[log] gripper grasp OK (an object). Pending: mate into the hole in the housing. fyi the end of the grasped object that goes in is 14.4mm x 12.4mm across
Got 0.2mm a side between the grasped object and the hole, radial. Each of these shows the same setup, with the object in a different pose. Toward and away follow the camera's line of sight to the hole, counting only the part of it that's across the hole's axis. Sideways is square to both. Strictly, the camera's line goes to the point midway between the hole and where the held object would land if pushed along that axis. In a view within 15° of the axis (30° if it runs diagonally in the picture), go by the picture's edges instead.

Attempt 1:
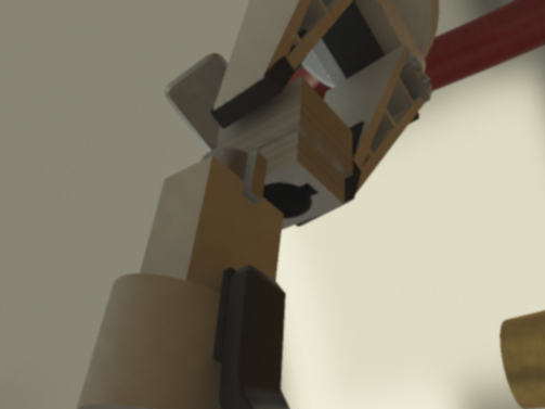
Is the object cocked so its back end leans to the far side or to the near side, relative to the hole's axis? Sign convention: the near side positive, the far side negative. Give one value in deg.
0
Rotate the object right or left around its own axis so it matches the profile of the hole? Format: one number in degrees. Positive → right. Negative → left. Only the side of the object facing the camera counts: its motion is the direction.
0
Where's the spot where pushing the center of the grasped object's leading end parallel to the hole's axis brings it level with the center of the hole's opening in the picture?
(232, 159)
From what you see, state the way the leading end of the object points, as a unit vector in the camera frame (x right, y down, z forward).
[0.04, -0.85, 0.53]

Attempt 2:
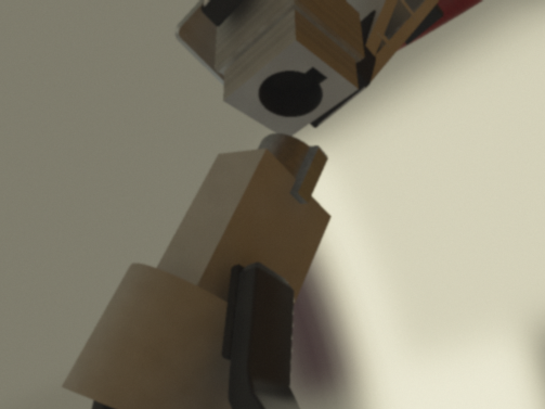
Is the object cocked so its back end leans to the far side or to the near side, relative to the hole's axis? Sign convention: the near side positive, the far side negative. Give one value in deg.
-6
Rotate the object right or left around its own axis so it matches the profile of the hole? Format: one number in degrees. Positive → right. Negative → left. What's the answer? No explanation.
-9
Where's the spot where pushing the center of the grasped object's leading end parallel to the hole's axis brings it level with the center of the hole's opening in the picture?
(289, 87)
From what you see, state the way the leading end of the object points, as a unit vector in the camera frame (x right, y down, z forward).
[0.35, -0.86, 0.37]

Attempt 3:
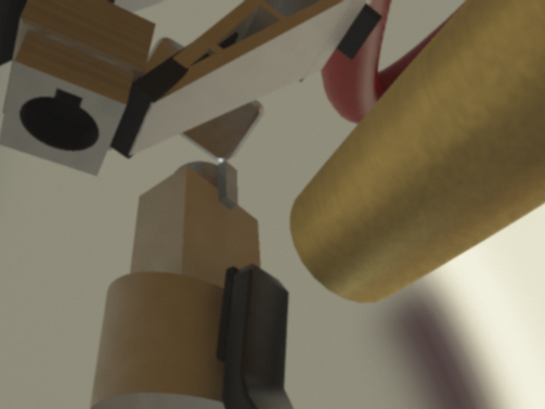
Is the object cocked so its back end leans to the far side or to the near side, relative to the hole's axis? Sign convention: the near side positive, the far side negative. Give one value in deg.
6
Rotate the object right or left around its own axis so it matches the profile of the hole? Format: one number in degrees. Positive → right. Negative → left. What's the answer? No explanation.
-24
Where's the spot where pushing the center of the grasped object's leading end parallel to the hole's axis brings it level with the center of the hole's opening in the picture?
(202, 178)
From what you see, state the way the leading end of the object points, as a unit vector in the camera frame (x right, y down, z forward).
[-0.14, -0.78, 0.61]

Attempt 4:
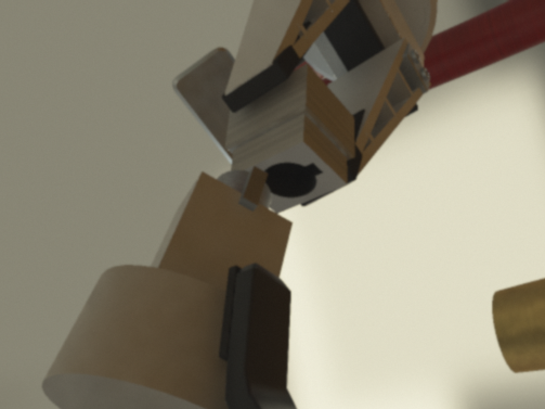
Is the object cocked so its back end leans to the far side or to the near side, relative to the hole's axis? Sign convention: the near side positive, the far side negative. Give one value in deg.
11
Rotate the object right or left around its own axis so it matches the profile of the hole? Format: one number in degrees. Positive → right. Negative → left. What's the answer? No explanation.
23
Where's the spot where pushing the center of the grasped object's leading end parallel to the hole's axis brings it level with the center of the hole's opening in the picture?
(248, 146)
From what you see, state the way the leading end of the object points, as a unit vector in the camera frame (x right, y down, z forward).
[0.10, -0.71, 0.69]

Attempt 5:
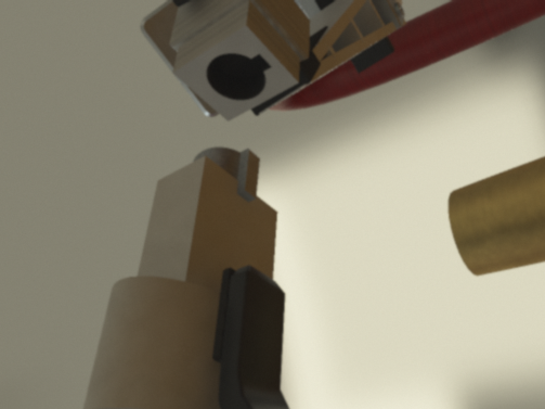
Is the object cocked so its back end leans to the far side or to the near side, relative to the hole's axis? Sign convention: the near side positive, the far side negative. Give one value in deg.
0
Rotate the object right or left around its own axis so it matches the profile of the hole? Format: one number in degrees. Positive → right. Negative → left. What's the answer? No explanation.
0
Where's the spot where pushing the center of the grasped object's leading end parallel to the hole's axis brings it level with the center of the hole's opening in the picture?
(236, 77)
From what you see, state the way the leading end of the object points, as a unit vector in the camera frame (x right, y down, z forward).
[-0.01, -0.85, 0.52]

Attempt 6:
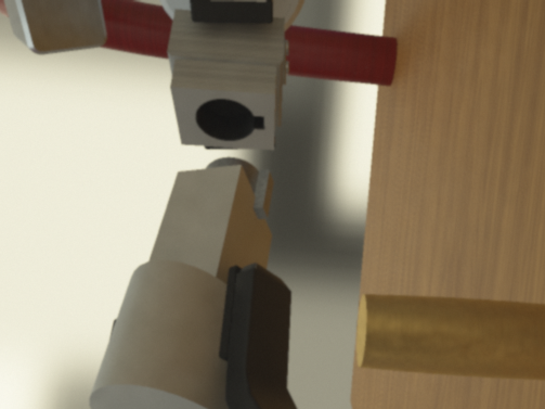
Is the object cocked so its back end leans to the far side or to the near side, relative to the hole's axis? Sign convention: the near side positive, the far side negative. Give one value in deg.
6
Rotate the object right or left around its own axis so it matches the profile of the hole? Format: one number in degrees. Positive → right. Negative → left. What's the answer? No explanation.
17
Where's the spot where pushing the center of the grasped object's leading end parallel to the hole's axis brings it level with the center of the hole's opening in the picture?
(239, 114)
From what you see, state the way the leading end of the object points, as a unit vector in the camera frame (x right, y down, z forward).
[0.05, -0.79, 0.61]

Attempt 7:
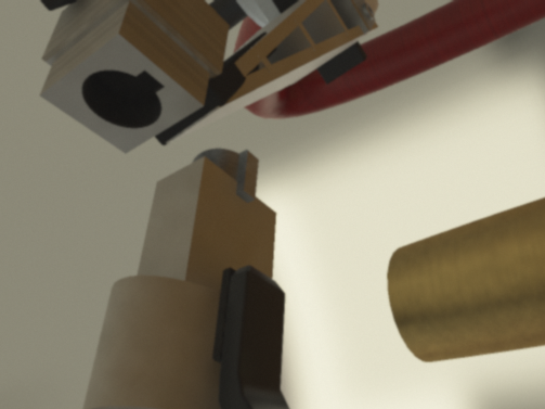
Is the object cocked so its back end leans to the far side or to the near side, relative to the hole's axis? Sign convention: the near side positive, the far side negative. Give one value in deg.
1
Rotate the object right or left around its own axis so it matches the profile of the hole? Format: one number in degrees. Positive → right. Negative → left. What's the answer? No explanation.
-1
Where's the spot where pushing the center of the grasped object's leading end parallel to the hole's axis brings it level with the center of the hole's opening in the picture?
(223, 166)
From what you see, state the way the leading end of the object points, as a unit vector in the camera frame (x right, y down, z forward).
[-0.01, -0.85, 0.53]

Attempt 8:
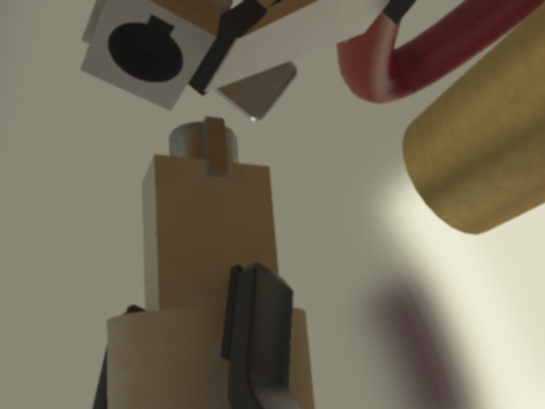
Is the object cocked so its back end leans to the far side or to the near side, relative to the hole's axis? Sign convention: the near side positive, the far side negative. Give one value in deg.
-14
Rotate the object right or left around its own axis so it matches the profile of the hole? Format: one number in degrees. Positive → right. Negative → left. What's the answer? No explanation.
9
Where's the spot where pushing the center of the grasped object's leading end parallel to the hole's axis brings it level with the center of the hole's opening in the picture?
(211, 89)
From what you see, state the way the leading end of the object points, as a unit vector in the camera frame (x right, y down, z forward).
[-0.11, -0.96, 0.25]
